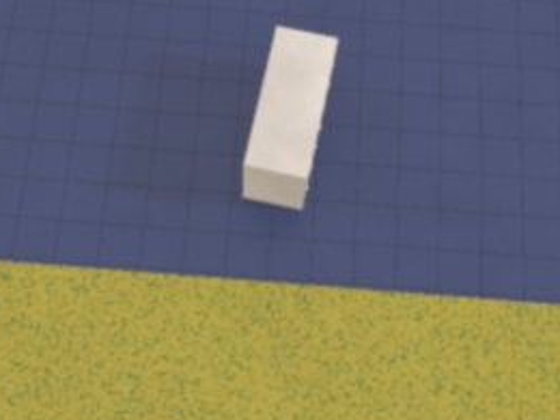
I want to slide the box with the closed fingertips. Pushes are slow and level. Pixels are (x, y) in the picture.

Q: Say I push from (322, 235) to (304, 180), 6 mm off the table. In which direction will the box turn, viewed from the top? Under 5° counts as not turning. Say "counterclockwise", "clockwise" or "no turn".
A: clockwise
